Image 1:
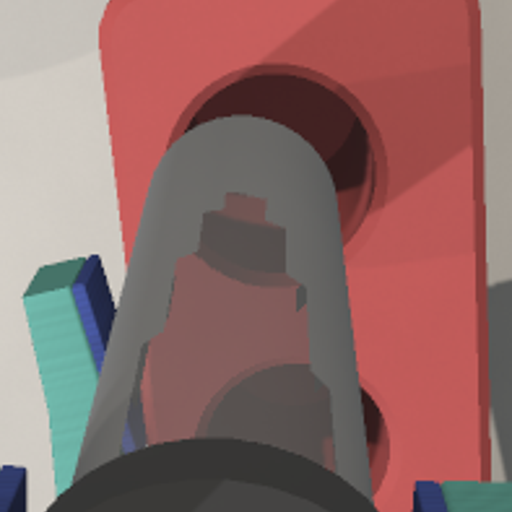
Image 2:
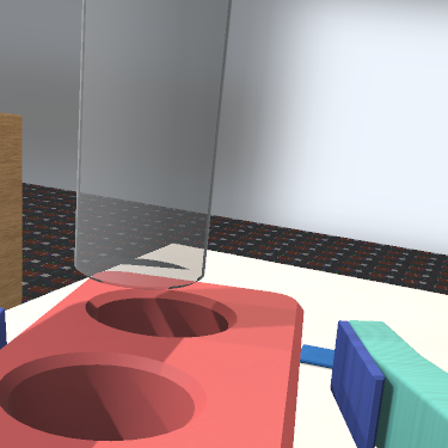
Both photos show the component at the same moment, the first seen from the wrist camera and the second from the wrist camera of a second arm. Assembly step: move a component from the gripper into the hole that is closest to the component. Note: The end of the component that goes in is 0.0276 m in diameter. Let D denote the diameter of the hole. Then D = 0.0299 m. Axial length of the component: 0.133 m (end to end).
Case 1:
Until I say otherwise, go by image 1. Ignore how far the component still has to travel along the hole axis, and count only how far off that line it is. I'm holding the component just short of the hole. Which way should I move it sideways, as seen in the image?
Right.

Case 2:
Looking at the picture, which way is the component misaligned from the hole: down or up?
Down

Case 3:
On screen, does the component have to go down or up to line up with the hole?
Up
